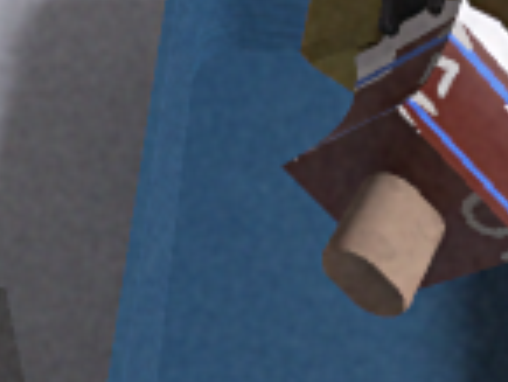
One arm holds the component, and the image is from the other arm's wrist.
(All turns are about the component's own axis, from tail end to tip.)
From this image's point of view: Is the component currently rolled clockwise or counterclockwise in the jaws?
counterclockwise
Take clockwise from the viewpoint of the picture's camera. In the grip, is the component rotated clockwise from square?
no
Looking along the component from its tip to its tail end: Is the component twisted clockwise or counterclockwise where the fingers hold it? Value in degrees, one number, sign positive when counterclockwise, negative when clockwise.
9
